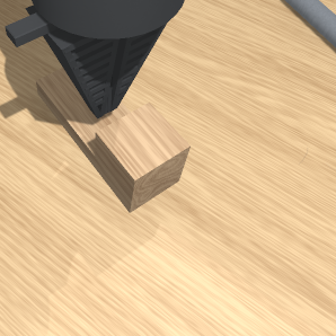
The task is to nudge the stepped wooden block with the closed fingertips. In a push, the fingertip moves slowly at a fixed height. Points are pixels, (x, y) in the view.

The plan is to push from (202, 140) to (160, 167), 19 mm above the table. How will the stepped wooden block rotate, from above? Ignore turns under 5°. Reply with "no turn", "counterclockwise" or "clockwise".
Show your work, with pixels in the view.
In the view, it goes mostly left.
The center of mass is at (116, 136).
The push's line passes below the center of mass.
Pushing left, below the center of mass, turns it clockwise.
Answer: clockwise
